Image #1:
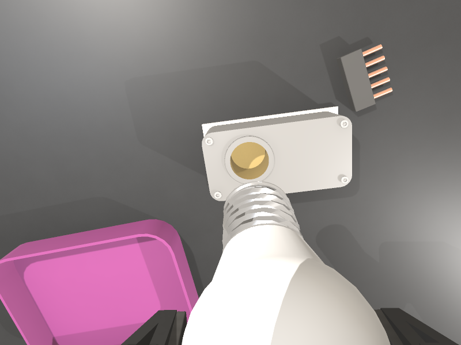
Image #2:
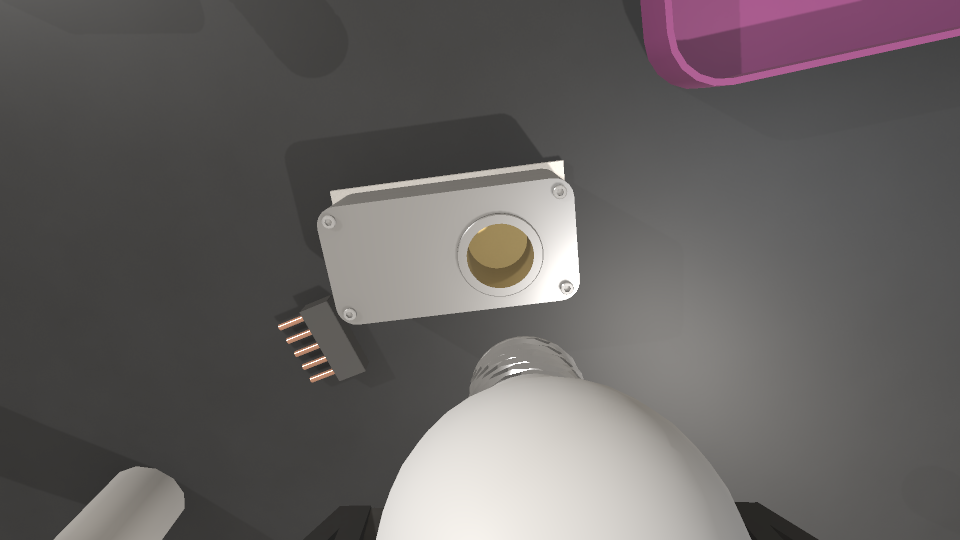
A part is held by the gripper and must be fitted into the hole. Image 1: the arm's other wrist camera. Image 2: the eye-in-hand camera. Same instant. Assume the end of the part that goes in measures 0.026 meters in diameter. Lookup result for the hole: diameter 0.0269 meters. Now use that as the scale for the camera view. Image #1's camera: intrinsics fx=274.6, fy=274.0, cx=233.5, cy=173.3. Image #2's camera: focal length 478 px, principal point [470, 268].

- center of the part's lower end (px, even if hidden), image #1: [256, 208]
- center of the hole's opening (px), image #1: [249, 161]
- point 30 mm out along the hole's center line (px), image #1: [251, 174]
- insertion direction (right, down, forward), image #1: [0.01, -0.31, 0.95]
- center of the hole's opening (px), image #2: [500, 256]
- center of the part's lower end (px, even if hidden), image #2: [525, 387]
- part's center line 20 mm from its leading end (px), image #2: [532, 428]
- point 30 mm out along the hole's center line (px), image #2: [504, 282]
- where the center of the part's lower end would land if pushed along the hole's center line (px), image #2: [503, 269]
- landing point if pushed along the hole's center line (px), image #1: [247, 153]

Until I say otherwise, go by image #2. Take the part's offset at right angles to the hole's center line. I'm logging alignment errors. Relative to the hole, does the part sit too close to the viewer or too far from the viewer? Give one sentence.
It sits too far from the viewer.

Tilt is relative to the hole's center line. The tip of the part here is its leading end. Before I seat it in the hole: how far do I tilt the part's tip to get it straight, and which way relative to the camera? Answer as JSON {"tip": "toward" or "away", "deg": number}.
{"tip": "toward", "deg": 11}

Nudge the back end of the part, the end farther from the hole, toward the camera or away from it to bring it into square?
Away from it

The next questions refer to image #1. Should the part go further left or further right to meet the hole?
right
